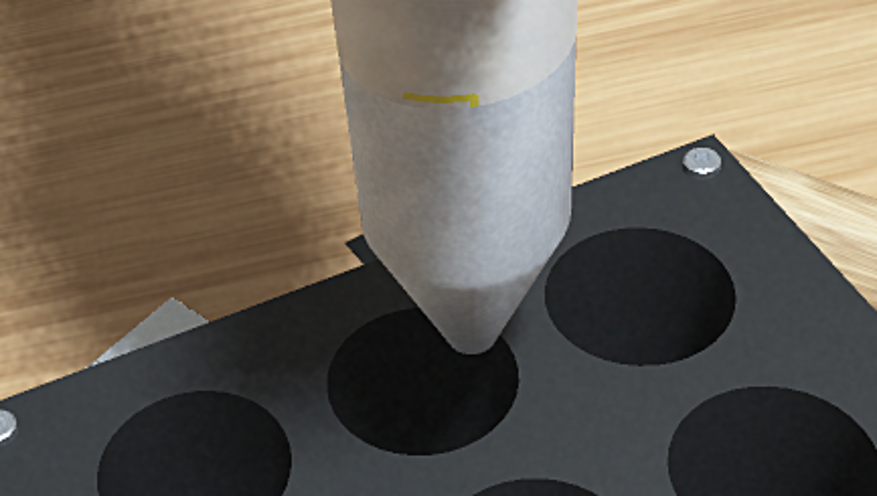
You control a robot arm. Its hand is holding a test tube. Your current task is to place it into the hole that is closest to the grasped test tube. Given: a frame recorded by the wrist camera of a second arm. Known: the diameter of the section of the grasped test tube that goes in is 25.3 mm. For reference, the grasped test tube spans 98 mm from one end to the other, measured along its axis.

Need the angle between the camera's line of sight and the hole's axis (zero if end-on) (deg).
39.8°
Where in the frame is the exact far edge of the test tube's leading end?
[471, 319]
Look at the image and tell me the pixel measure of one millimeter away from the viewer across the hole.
5.6
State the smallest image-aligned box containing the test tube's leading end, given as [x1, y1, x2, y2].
[448, 319, 495, 354]
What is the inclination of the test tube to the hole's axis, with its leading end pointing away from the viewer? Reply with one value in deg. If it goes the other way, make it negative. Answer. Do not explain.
-0.6
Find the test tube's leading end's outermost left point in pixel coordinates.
[448, 338]
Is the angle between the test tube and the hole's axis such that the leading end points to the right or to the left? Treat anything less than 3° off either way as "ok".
ok
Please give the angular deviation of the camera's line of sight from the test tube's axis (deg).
41.9°
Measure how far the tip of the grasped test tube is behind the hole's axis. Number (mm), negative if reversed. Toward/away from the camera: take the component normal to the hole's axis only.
0.5
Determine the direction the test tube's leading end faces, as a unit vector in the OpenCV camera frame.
[0.13, 0.59, 0.80]
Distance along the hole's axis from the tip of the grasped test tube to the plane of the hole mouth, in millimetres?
7.7 mm
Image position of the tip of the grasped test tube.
[472, 336]
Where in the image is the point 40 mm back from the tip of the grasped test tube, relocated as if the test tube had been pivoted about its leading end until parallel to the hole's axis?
[467, 97]
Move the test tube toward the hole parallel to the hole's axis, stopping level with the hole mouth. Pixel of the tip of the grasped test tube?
[472, 373]
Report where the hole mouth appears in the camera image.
[422, 378]
